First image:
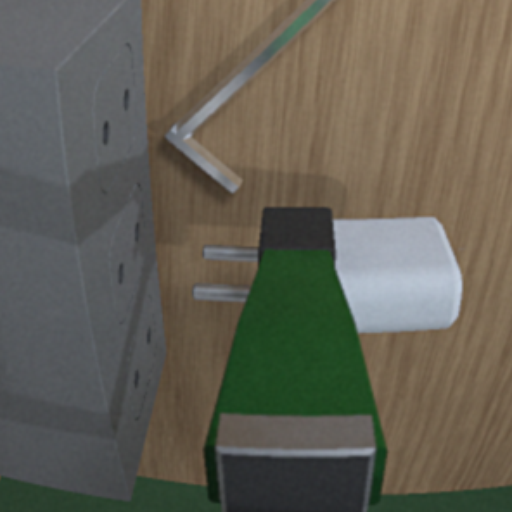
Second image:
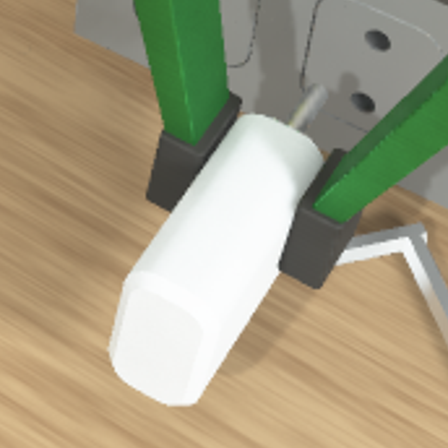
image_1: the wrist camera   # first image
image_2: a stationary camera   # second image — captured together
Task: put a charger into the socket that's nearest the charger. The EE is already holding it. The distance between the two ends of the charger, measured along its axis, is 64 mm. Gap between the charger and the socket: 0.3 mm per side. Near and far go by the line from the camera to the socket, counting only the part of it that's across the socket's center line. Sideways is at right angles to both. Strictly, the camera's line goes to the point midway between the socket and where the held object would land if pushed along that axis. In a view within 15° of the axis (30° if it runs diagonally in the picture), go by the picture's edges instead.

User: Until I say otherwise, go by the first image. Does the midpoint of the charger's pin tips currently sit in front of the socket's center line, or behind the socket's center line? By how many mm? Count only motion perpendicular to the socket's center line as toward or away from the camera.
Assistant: 4 mm behind
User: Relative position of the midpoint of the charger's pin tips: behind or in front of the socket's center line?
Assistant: behind
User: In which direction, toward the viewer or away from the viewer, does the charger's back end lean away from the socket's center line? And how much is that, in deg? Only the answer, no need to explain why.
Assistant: 1 degree toward
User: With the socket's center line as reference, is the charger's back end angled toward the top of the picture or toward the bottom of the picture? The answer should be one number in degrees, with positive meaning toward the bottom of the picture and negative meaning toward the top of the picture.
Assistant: 0
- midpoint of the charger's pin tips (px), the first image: (198, 270)
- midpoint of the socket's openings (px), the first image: (129, 252)
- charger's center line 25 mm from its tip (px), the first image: (296, 274)
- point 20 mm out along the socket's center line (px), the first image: (206, 258)
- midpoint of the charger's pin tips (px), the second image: (309, 120)
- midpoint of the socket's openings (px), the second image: (370, 72)
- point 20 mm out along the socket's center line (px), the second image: (327, 135)
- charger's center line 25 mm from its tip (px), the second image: (253, 204)
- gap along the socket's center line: 18 mm
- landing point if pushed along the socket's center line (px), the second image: (347, 65)
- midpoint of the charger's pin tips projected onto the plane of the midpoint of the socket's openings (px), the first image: (131, 264)
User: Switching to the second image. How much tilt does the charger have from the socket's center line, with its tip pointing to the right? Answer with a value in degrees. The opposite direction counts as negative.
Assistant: -1
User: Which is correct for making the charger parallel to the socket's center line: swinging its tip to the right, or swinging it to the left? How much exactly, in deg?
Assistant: 1 degree right
